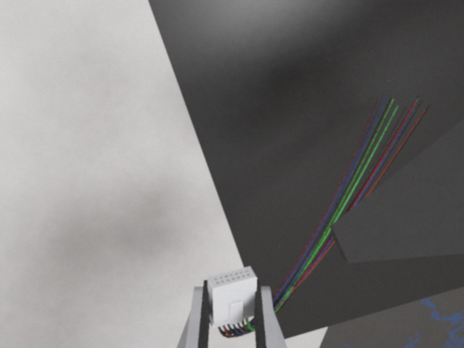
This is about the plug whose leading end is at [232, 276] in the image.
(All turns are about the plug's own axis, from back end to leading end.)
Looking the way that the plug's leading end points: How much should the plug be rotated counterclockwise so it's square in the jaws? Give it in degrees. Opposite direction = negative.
20
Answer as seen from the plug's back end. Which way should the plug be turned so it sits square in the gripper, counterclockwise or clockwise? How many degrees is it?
counterclockwise, 20°
